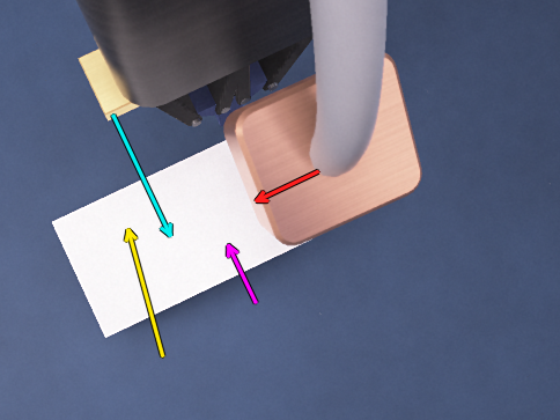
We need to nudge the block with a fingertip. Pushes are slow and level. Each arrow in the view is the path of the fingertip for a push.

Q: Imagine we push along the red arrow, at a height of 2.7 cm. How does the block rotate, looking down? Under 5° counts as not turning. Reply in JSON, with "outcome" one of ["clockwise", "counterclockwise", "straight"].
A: {"outcome": "straight"}

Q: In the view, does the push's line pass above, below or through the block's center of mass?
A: Through it

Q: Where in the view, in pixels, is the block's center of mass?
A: [186, 235]

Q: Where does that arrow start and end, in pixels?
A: From [317, 171] to [256, 200]
